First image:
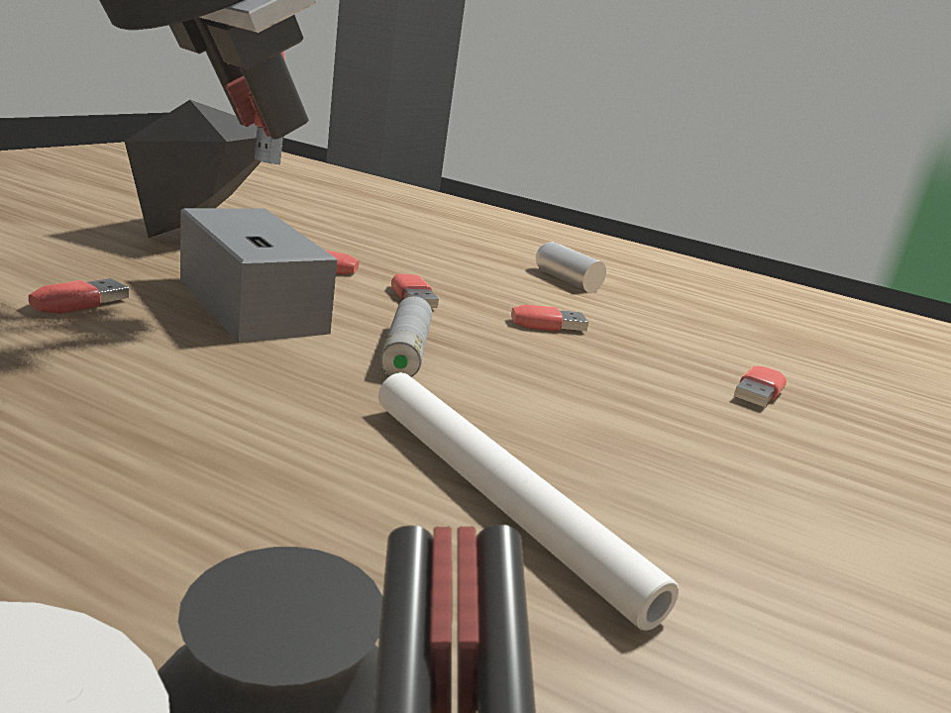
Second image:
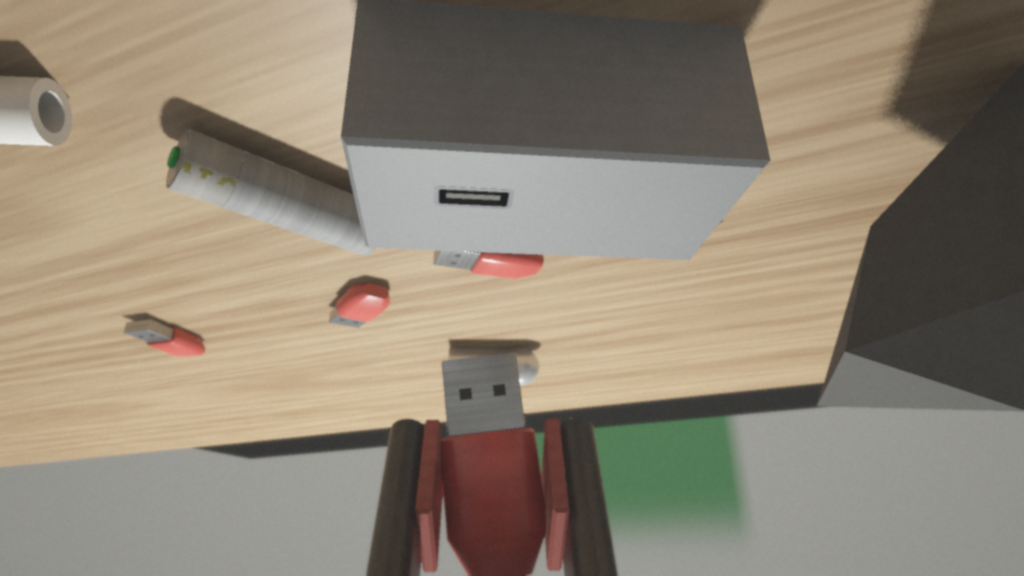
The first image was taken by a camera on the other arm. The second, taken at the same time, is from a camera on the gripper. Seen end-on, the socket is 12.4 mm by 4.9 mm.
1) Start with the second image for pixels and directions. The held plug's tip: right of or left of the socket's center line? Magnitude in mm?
Right, 1.3 mm
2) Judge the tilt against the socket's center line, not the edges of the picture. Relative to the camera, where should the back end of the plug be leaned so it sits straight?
Toward the camera
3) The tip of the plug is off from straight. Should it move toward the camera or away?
away
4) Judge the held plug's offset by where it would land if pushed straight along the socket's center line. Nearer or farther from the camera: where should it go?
nearer
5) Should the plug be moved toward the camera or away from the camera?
toward the camera
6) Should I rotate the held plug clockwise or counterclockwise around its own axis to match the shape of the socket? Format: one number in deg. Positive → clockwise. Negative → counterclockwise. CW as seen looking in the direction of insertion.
5
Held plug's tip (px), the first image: [267, 162]
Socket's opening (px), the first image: [259, 241]
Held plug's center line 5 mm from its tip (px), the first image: [268, 148]
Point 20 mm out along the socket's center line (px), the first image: [261, 188]
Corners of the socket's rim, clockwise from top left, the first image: [246, 237], [259, 236], [271, 246], [259, 246]
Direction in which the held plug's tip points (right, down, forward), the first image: [-0.15, 0.96, 0.24]
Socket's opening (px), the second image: [473, 197]
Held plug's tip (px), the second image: [478, 359]
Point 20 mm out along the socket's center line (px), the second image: [472, 301]
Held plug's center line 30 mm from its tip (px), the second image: [500, 559]
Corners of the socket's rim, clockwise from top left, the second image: [438, 188], [509, 192], [507, 206], [438, 203]
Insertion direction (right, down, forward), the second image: [-0.01, -0.91, 0.41]
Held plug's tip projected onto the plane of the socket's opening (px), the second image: [480, 204]
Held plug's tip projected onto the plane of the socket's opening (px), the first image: [263, 240]
